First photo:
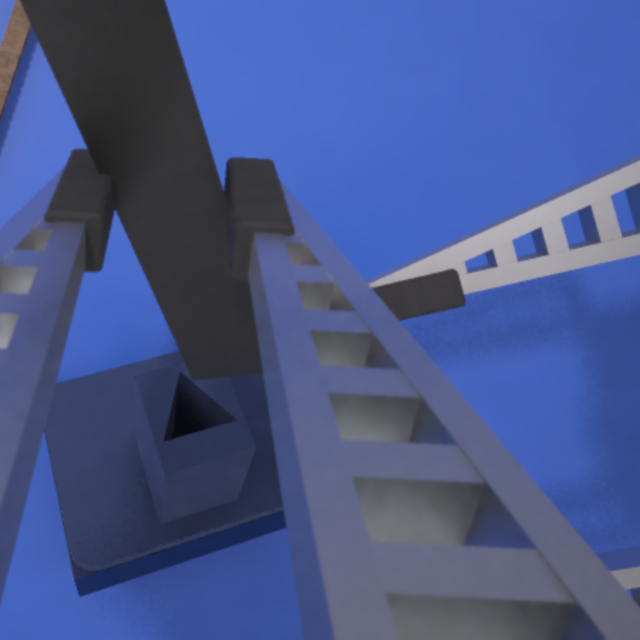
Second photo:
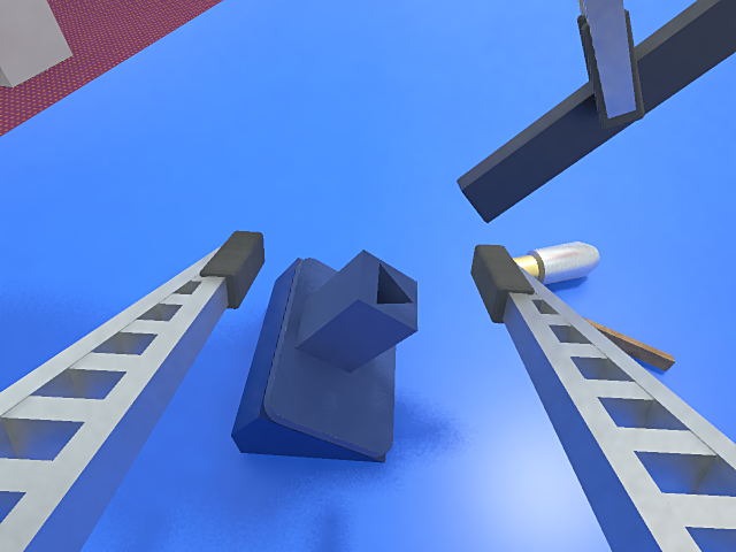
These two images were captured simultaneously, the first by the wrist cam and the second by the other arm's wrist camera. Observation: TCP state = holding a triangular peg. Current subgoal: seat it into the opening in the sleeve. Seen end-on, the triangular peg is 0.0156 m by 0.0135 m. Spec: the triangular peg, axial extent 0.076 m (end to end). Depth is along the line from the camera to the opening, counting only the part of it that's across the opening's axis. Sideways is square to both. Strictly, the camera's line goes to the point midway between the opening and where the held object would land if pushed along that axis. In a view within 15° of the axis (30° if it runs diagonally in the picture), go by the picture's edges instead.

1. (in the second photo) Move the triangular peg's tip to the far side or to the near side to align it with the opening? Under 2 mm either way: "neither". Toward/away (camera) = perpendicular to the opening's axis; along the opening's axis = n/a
far side
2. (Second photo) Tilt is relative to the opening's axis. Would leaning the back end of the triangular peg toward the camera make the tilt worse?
No
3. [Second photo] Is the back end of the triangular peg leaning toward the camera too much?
No
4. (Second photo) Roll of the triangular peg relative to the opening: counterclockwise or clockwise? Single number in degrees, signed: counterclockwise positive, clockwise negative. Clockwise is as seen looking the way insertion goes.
-19.6
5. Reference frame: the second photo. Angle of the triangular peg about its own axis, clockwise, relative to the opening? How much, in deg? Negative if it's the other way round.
19.6
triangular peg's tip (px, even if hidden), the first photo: [235, 356]
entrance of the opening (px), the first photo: [193, 410]
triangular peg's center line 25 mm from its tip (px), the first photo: [201, 265]
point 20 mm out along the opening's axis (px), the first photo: [199, 372]
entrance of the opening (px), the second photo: [390, 289]
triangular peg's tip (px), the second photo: [467, 198]
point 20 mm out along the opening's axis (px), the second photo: [431, 259]
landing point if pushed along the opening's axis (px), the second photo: [366, 280]
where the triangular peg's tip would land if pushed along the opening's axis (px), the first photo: [214, 447]
